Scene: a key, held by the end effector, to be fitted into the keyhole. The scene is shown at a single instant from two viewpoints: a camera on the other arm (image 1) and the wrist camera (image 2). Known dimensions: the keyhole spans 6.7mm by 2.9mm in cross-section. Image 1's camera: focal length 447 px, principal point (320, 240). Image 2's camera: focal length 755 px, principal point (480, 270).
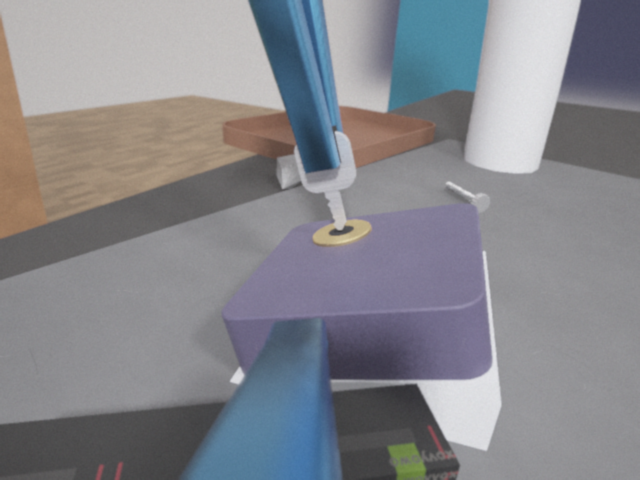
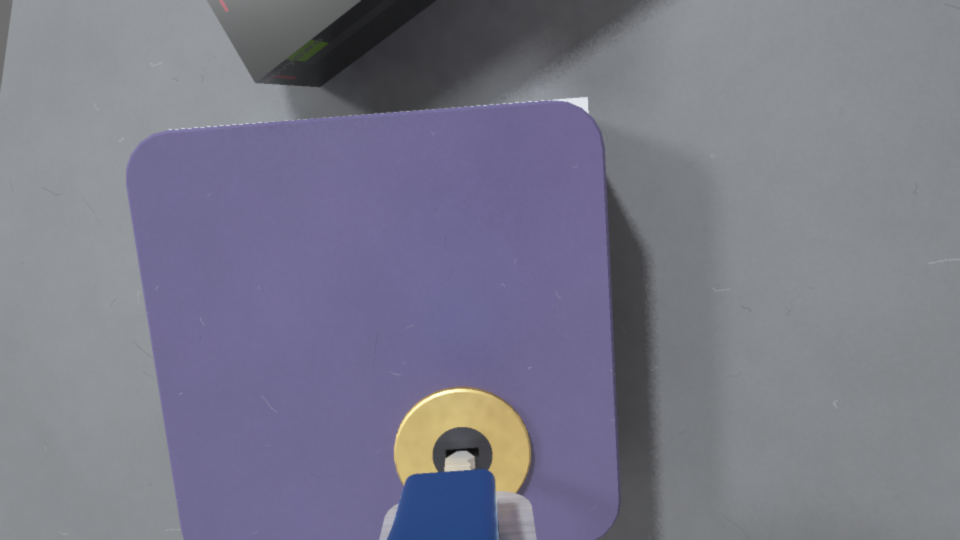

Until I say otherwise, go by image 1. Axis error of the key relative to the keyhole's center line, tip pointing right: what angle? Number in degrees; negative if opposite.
0
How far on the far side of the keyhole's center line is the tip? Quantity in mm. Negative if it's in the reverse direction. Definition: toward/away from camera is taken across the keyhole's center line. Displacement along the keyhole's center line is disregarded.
-0.1
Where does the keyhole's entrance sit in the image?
(341, 230)
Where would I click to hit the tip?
(340, 228)
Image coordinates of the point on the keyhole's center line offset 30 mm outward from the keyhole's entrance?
(326, 168)
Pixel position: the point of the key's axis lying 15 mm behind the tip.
(333, 198)
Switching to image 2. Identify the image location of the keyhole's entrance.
(462, 455)
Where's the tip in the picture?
(462, 456)
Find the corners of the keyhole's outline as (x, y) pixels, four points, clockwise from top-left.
(445, 449), (478, 447), (479, 461), (446, 463)
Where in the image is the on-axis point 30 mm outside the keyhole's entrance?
(458, 533)
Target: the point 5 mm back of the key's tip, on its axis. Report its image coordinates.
(461, 467)
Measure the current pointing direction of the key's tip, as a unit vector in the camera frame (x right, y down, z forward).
[0.00, -0.18, 0.98]
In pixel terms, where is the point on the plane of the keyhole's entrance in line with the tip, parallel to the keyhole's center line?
(462, 454)
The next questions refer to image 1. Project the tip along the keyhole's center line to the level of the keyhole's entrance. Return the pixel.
(341, 230)
